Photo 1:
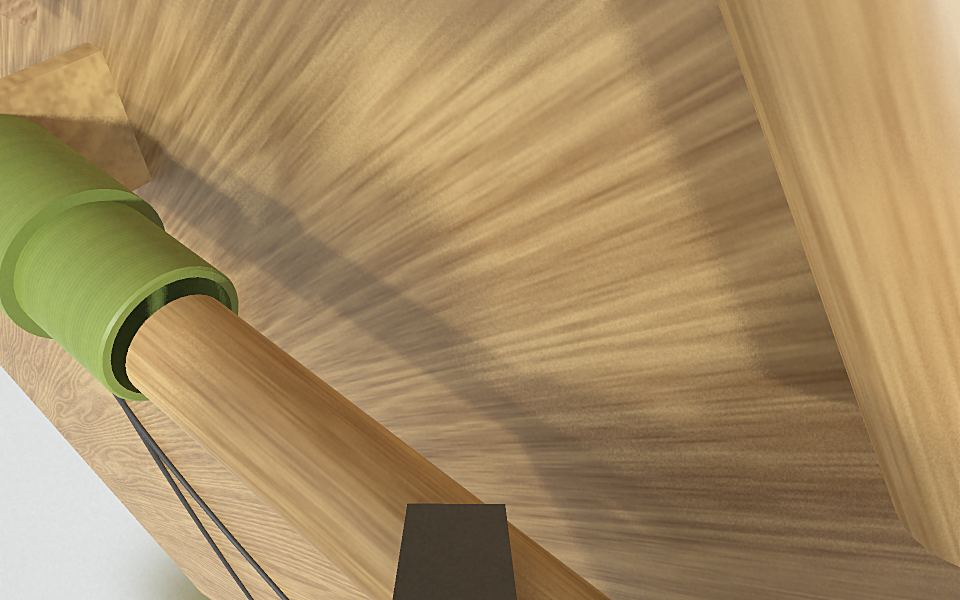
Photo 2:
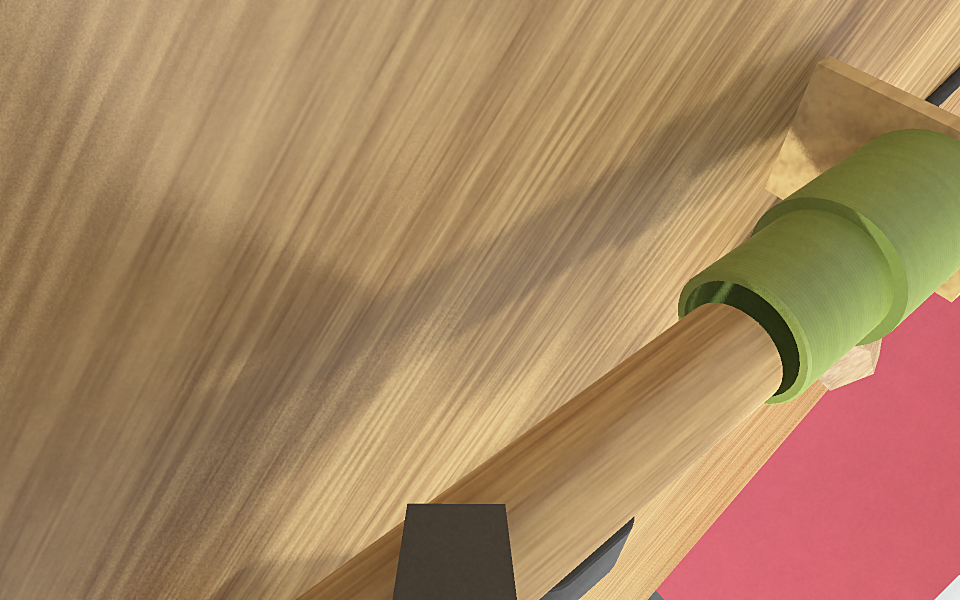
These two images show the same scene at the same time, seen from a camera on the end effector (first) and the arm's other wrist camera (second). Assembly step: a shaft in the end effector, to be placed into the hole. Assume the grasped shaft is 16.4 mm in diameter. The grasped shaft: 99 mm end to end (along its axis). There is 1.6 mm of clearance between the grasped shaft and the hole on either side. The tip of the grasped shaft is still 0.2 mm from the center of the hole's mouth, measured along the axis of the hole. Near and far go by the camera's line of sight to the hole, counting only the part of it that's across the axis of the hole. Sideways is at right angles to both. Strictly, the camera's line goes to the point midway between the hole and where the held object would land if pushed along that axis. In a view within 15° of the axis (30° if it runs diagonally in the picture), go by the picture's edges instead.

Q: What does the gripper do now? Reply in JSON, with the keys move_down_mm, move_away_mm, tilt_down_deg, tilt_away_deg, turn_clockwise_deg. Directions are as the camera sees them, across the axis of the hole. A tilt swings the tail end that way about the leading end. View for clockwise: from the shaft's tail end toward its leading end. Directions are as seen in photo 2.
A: {"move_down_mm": -0.8, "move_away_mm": -0.3, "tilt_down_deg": 0, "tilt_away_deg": 0, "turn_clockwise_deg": 0}
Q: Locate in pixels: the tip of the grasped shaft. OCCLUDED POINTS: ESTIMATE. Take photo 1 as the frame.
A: [171, 337]
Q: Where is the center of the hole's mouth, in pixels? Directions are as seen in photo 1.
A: [175, 336]
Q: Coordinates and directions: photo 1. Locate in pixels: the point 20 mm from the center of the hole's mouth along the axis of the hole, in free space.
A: [265, 410]
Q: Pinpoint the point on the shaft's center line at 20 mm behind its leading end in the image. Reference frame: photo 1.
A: [261, 412]
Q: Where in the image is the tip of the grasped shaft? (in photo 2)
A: [740, 345]
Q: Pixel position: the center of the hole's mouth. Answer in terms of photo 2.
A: [738, 339]
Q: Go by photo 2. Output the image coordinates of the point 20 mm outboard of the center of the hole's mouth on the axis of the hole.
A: [648, 410]
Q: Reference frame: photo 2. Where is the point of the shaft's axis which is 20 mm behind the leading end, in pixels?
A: [650, 416]
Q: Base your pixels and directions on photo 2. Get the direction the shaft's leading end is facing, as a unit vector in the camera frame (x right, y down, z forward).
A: [0.77, -0.46, 0.44]
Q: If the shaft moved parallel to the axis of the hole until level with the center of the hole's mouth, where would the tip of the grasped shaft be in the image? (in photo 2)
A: [740, 344]
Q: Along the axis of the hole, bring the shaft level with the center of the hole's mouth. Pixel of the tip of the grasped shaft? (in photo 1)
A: [170, 336]
